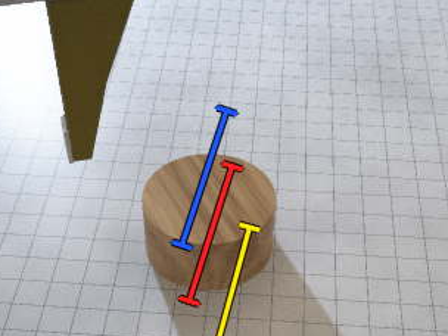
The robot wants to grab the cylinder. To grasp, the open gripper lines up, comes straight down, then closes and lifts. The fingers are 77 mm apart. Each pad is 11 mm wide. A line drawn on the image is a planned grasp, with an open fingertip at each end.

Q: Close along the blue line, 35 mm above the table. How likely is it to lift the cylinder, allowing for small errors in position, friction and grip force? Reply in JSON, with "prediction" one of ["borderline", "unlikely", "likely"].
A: {"prediction": "unlikely"}
